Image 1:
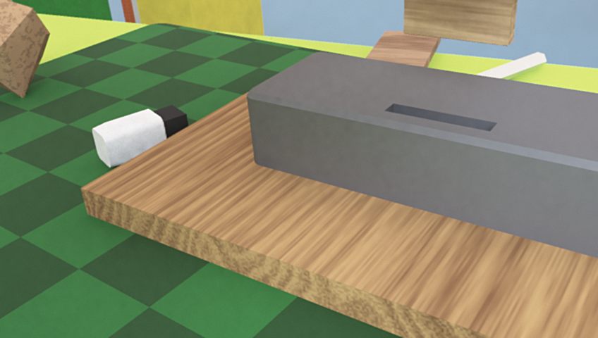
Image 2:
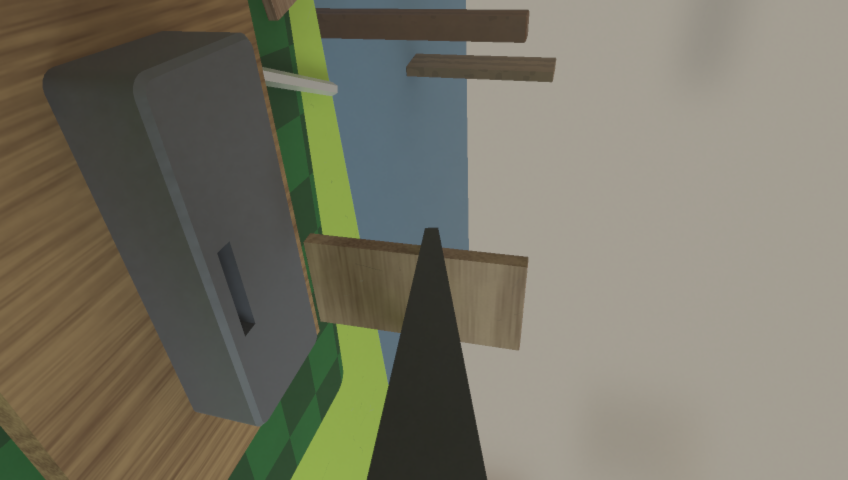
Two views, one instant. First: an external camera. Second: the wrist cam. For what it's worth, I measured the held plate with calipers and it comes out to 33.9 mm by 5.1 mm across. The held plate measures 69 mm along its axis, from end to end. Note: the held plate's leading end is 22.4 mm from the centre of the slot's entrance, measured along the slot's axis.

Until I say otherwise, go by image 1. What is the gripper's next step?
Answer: Move the held plate 4.4 mm to the left and 10.5 mm toward the viewer. Then guide it straight in.
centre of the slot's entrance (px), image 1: (439, 116)
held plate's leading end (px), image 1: (456, 37)
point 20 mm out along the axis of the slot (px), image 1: (441, 56)
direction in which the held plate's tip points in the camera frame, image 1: [0.05, 0.88, 0.46]
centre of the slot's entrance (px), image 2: (237, 291)
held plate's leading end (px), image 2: (315, 279)
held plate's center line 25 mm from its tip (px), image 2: (386, 288)
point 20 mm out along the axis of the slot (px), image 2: (292, 300)
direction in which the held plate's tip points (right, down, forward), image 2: [-0.97, -0.10, 0.22]
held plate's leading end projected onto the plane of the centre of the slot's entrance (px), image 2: (256, 270)
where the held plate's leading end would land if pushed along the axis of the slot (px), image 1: (453, 103)
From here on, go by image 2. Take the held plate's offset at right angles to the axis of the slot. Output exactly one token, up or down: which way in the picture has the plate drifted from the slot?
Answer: up
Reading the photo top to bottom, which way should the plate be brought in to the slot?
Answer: Toward the bottom
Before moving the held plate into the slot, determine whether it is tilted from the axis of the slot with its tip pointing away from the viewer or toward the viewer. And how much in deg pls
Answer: 1 degree toward
